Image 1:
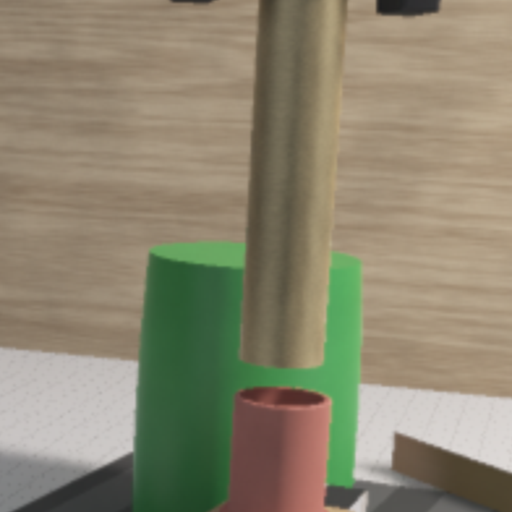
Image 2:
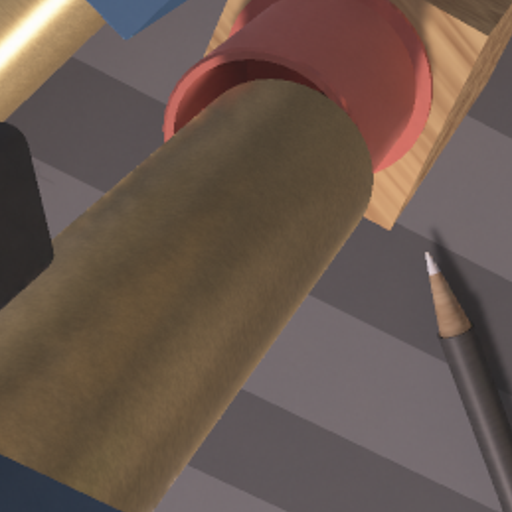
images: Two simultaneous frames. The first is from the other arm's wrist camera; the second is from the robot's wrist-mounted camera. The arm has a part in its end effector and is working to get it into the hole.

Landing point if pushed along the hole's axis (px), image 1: (279, 392)
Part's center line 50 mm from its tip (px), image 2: (116, 351)
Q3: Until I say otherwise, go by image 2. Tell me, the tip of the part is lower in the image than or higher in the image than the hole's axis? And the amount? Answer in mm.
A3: Higher, 0.1 mm
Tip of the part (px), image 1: (281, 359)
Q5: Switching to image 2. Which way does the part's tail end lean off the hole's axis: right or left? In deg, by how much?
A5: 0 deg
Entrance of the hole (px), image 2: (262, 147)
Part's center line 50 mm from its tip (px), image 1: (294, 149)
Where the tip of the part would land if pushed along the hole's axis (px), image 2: (302, 146)
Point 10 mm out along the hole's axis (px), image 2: (236, 174)
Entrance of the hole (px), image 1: (282, 396)
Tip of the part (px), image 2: (283, 168)
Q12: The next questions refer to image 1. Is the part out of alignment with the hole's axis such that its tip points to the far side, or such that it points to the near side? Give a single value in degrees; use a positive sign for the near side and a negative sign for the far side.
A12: 0
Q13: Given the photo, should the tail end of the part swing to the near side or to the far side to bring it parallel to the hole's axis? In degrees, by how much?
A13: 0 deg
